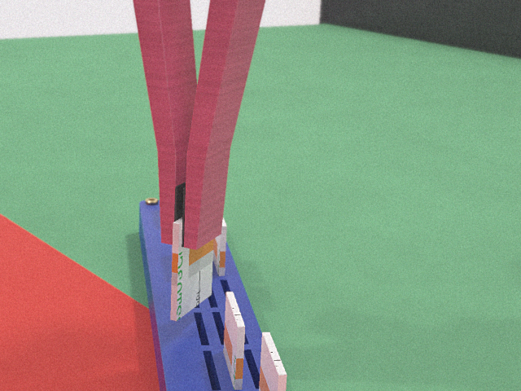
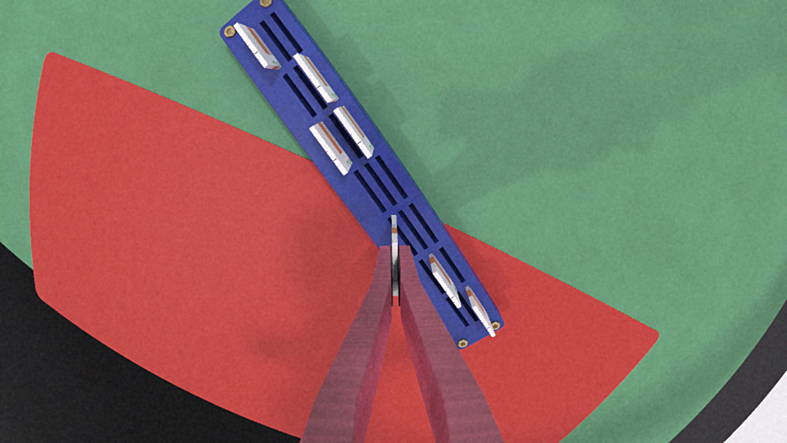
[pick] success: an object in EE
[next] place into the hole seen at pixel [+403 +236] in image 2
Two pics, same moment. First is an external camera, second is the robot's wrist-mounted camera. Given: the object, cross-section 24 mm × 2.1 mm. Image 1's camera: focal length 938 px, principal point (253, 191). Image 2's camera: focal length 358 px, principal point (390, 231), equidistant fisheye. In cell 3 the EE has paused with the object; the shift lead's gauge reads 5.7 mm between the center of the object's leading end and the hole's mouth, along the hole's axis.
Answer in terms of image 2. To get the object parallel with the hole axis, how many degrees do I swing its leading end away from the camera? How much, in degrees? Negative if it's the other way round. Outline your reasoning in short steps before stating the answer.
If it were straight, the object would be seen about 24° from end-on
It's seen about 24° from end-on
Its tail end leans 24 - 24 = 0°
Final answer: 0
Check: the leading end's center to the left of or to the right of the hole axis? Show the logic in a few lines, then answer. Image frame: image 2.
Leading end at (394, 238), hole at (403, 236)
Gap along the axis ≈ 5.7 mm
Pushed straight in, it lands at (394, 233)
Its miss has a component of 8.9 px to the left
Scale that way ≈ 2.02 px/mm
Offset = 8.9 / 2.02 = 4.4 mm
Final answer: left
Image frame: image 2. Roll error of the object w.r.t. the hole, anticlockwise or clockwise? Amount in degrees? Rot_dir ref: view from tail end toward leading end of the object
clockwise, 33 degrees
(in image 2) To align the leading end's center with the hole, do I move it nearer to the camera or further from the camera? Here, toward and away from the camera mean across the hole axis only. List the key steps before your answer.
Image 2: leading end at (394, 238), hole at (403, 236)
Image 1: leading end at (191, 307), hole at (201, 328)
Let g be the gap along the axis, d the offset away from image 2's camera, and s the offset to the right in image 2
s ≈ -4.4 mm
In image 2 it looks 0.4 mm out along the axis: 0.4 g + 0.92 d + 0.03 s = 0.4
In image 1 it looks 6.6 mm out along the axis: 0.91 g - 0.39 d - 0.17 s = 6.6
Solving: g = 5.6 mm, d = -1.9 mm
Final answer: further
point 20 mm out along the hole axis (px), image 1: (203, 269)
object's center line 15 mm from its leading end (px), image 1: (193, 263)
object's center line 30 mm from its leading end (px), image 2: (395, 268)
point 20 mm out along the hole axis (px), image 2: (404, 254)
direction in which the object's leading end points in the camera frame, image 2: [0.00, -0.38, 0.92]
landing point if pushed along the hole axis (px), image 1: (191, 323)
